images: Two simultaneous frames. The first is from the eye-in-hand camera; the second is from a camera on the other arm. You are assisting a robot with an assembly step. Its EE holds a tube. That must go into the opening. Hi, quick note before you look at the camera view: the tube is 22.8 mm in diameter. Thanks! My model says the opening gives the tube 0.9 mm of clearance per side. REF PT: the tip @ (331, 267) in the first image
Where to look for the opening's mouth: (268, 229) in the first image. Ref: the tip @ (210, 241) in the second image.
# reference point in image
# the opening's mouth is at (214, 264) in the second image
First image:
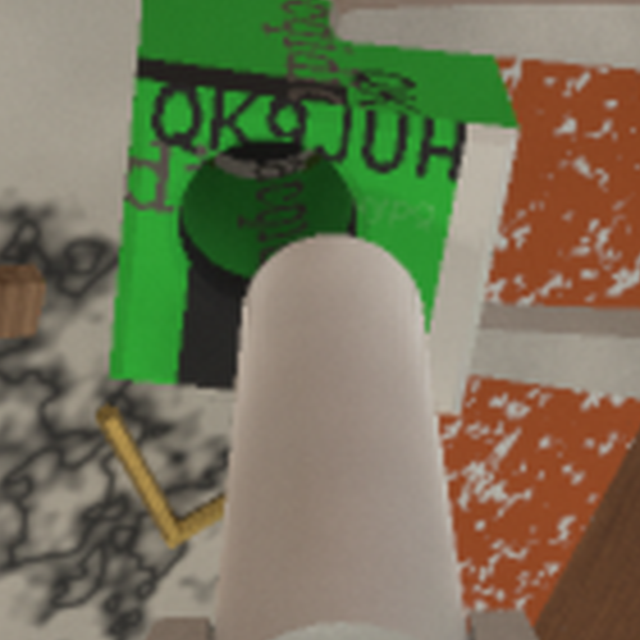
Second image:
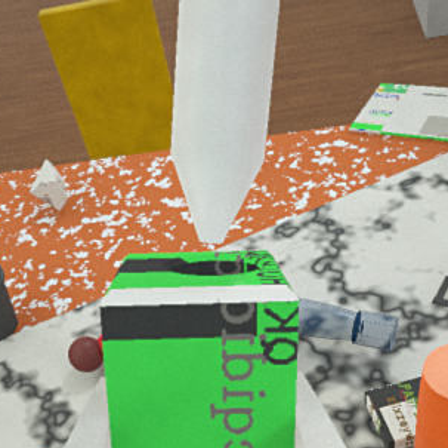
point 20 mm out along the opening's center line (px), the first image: (272, 294)
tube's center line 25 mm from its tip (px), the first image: (333, 335)
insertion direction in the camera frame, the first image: [-0.08, -0.57, 0.81]
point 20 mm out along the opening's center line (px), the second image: (213, 187)
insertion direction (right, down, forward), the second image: [0.02, 0.94, 0.35]
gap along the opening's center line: 7.5 mm
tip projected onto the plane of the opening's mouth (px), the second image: (211, 271)
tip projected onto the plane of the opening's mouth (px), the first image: (329, 243)
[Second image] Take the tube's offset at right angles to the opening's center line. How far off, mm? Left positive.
0.8 mm
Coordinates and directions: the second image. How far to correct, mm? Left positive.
-0.8 mm
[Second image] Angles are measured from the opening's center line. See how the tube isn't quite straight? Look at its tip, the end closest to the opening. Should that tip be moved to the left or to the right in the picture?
Right
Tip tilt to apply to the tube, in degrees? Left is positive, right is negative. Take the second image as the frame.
-6°
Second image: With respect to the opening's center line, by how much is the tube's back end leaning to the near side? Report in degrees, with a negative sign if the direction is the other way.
-3
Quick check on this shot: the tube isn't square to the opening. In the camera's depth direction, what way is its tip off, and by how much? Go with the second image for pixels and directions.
Toward the camera, 3°
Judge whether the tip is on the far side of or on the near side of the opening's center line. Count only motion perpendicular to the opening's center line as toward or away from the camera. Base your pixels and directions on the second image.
near side
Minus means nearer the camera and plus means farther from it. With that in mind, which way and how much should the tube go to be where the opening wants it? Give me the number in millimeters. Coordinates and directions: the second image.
+8.6 mm
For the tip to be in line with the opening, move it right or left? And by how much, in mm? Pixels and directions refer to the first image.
8.1 mm left
